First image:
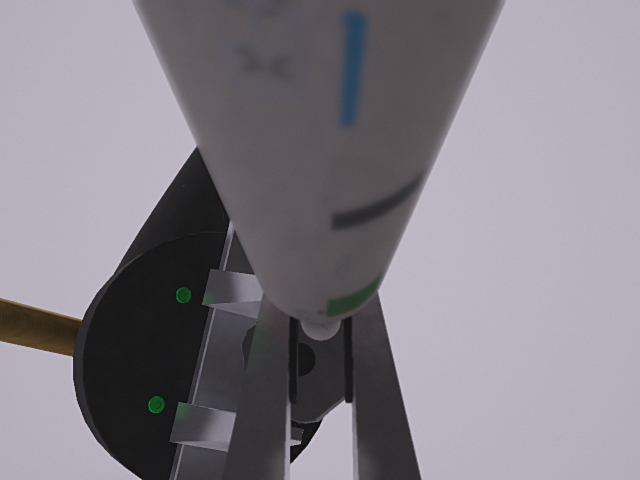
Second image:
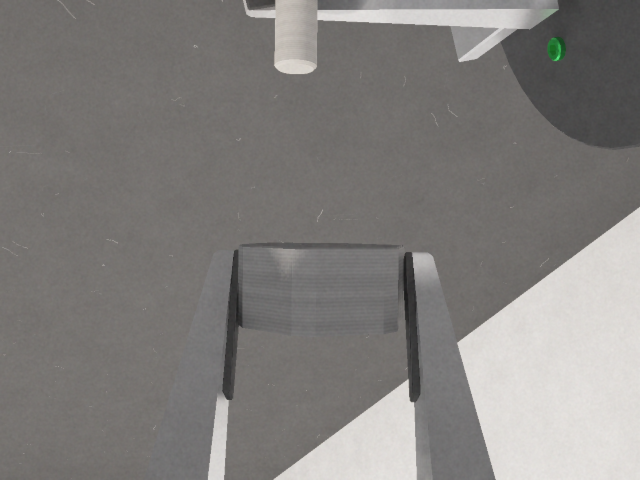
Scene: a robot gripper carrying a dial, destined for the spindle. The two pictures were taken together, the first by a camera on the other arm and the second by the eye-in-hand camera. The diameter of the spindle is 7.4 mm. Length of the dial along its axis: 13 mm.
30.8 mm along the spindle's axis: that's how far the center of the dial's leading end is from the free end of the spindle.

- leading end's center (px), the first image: [298, 359]
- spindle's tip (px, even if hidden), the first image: [320, 320]
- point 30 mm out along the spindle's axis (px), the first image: [320, 339]
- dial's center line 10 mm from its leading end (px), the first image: [302, 363]
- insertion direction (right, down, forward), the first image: [0.00, -0.26, -0.97]
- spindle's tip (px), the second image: [295, 69]
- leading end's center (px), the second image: [323, 244]
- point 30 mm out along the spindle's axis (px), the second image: [293, 240]
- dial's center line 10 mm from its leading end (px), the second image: [322, 304]
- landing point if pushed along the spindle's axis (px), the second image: [325, 62]
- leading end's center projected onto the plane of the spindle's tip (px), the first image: [293, 344]

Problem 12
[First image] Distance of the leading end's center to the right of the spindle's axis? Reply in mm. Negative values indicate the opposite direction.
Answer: -5.0

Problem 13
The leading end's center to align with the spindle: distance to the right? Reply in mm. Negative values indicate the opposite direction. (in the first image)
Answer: 5.0

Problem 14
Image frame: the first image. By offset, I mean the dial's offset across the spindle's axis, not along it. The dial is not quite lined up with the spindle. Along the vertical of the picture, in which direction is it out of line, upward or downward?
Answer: Downward

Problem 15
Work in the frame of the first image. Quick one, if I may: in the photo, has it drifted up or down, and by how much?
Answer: Down, 4.4 mm

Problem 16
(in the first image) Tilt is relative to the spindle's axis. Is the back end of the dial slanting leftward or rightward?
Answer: It slants rightward.

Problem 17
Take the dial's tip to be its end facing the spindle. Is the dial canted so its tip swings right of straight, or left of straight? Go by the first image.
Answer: Left

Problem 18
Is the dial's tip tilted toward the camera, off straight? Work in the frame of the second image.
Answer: Yes.

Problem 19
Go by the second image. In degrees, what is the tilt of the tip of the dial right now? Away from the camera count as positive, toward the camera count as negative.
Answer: -3.6°
